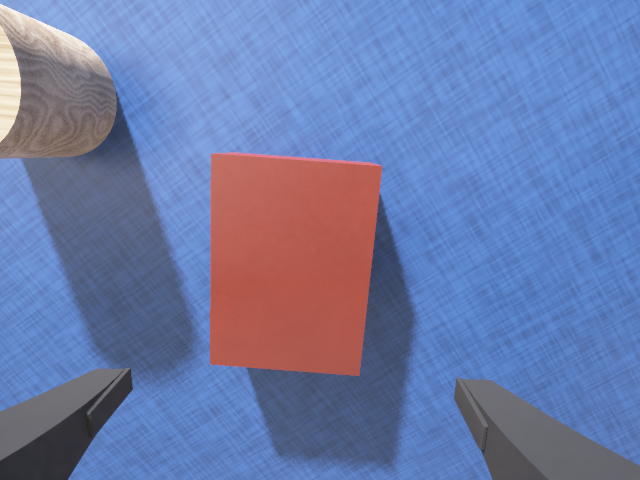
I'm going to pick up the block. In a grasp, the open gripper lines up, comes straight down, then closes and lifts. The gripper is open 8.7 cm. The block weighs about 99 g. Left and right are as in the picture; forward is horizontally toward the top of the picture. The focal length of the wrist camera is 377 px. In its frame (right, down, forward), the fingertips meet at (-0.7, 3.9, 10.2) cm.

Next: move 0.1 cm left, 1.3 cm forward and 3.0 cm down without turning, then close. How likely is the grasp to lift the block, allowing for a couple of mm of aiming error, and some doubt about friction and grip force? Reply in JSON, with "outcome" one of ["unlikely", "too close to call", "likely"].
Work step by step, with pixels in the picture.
Open fingertips: (168, 291) and (425, 298)
Their height above the table: 2.6 cm
Way in: clear.
The fingers overlap it by 0.4 cm from their tips.
Width at the pads: 5.1 cm
Once gripped, the pads press on it head-on.
Weight: about 99 g
Center of mass: (294, 259), 0.9 cm horizontally from the middle of where it's gripped
The pads can hold that.
Answer: {"outcome": "likely"}

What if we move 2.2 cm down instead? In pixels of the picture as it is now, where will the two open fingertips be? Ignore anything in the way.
(165, 339) and (432, 346)

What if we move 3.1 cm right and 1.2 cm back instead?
(247, 419) and (564, 428)
